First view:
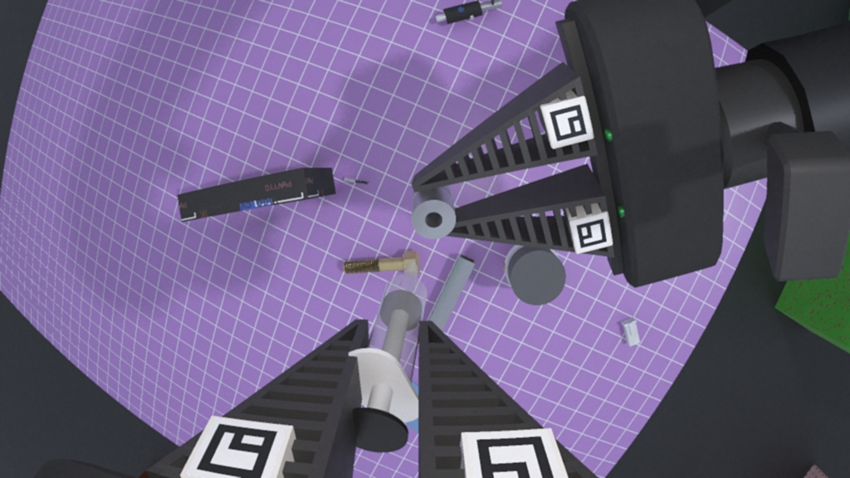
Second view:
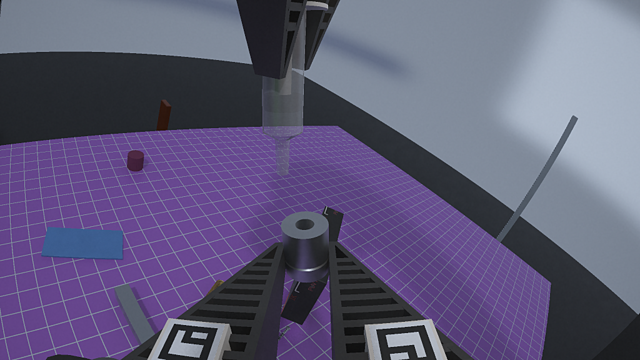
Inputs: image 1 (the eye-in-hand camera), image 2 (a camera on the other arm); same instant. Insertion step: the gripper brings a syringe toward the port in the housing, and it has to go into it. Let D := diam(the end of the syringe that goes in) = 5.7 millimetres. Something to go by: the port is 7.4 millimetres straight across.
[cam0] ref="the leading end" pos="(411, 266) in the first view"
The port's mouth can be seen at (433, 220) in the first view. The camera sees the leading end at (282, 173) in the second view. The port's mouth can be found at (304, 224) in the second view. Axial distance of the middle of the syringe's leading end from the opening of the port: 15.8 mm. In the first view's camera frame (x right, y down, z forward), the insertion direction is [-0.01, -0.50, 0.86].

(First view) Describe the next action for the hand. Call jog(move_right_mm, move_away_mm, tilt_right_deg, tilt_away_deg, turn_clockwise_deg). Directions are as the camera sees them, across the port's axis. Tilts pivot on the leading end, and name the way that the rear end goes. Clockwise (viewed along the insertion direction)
jog(9.1, -12.6, 6, 1, 0)
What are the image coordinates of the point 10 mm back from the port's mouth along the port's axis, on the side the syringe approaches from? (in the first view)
(434, 231)
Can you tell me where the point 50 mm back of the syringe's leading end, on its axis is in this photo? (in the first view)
(391, 354)
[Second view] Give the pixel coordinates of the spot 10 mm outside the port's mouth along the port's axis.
(303, 202)
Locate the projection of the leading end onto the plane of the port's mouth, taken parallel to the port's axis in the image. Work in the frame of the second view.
(285, 206)
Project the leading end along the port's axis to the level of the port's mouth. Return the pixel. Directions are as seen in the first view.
(412, 246)
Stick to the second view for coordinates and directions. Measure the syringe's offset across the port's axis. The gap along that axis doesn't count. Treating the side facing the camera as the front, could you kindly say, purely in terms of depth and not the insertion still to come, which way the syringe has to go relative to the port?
Toward the front
